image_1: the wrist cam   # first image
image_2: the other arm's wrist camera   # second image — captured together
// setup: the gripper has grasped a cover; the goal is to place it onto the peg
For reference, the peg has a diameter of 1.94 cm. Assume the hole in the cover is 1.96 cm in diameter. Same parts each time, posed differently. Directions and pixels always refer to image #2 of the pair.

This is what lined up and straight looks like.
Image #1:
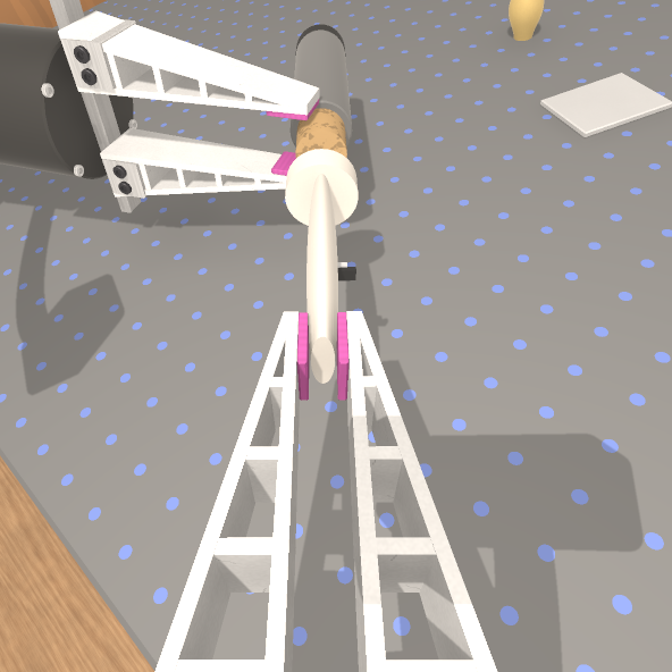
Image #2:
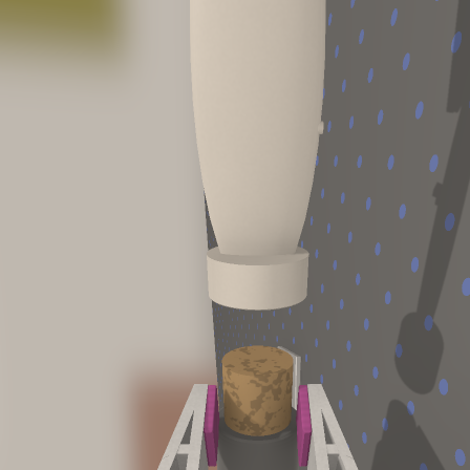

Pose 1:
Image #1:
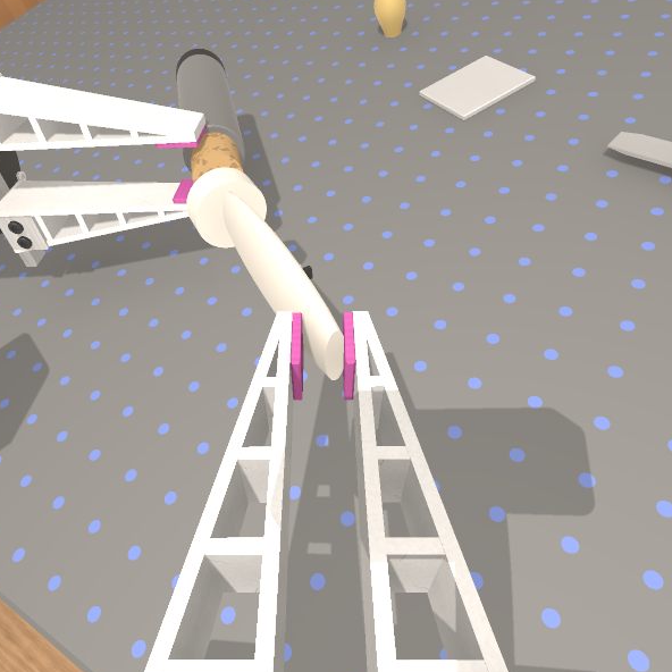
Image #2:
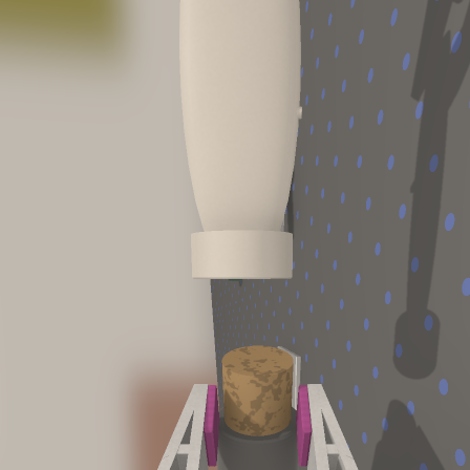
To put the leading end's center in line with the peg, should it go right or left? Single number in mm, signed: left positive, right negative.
-4

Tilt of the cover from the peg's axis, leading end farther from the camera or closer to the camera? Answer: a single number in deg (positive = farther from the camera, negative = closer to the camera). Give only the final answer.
-15

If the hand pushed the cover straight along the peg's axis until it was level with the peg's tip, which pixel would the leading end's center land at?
[243, 360]

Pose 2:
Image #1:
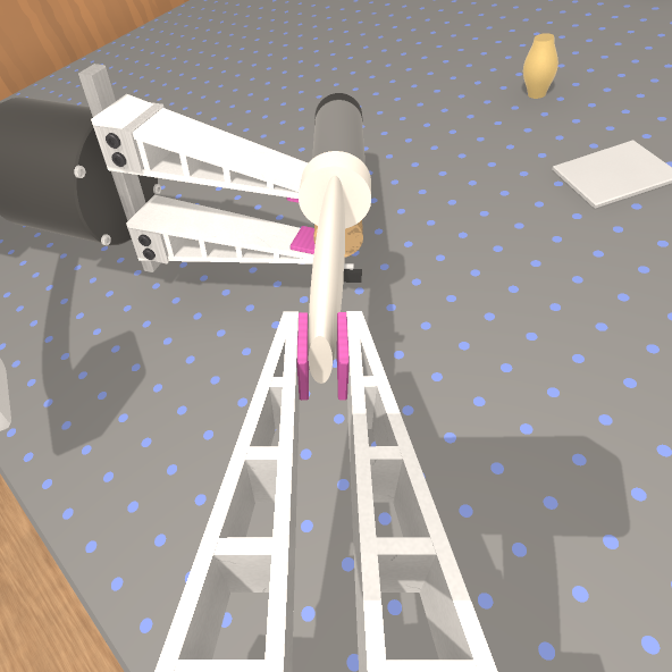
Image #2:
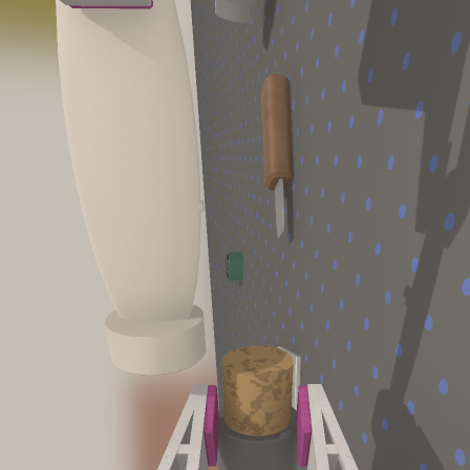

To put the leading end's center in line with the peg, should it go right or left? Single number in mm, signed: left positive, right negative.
-26

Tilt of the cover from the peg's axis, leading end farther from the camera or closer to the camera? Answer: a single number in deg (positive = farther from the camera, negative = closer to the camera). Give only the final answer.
+2

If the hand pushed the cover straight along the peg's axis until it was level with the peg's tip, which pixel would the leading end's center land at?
[160, 361]

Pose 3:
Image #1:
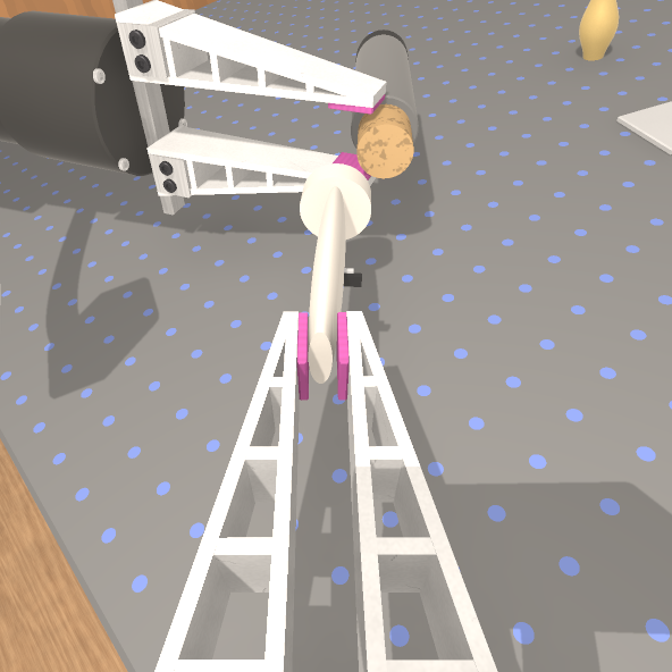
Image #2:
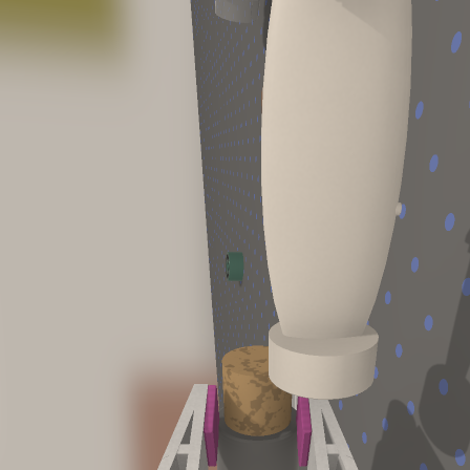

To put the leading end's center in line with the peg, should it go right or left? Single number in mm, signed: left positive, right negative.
+16

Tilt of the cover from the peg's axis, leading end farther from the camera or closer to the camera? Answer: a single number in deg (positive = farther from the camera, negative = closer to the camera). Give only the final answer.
0

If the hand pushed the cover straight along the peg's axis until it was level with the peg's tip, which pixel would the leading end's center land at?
[319, 388]

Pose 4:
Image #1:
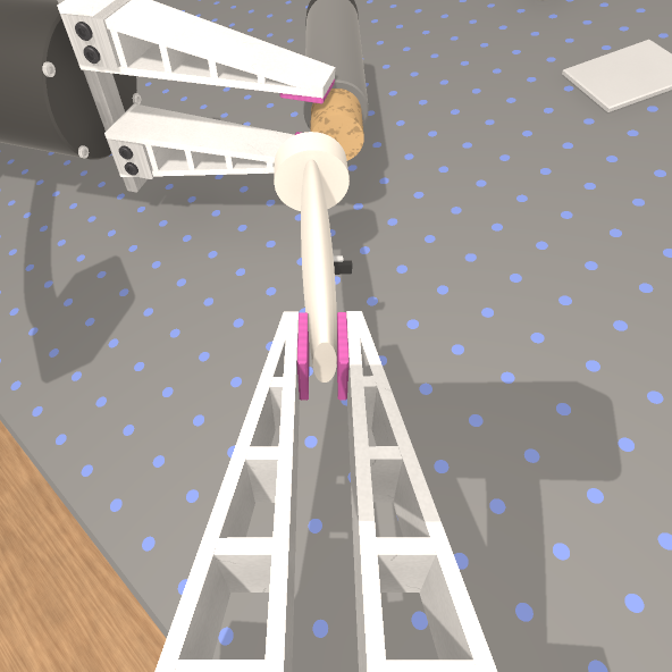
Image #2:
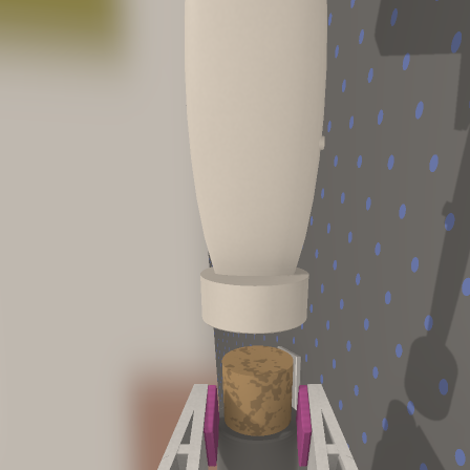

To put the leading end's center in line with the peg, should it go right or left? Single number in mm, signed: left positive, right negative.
-1

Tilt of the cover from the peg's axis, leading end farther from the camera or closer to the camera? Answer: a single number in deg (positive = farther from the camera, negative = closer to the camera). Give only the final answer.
-3

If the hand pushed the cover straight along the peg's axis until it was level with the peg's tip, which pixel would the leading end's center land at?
[254, 375]
